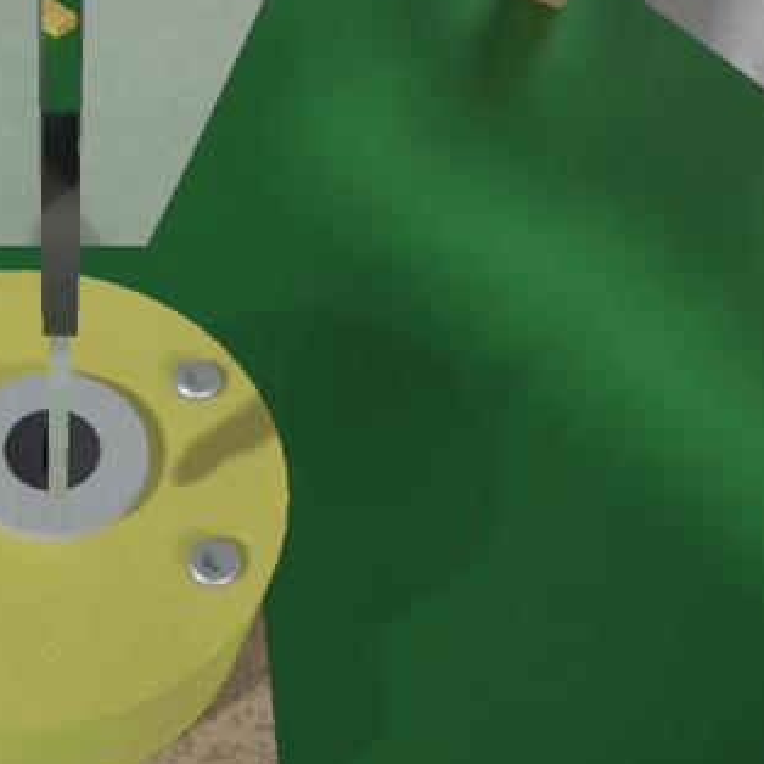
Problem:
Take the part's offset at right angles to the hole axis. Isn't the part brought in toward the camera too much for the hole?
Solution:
Yes
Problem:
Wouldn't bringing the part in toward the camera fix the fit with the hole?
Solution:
No
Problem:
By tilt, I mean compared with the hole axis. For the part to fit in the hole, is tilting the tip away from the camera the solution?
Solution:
Yes
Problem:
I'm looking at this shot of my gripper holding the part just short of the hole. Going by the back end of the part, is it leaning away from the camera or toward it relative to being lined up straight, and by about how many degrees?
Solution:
Away from the camera, 5°
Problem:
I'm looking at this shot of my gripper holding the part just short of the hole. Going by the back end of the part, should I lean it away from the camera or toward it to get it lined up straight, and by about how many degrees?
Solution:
Toward the camera, 5°
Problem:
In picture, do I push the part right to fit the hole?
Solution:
No
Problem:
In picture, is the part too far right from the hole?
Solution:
Yes
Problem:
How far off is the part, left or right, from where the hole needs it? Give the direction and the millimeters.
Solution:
1 mm right
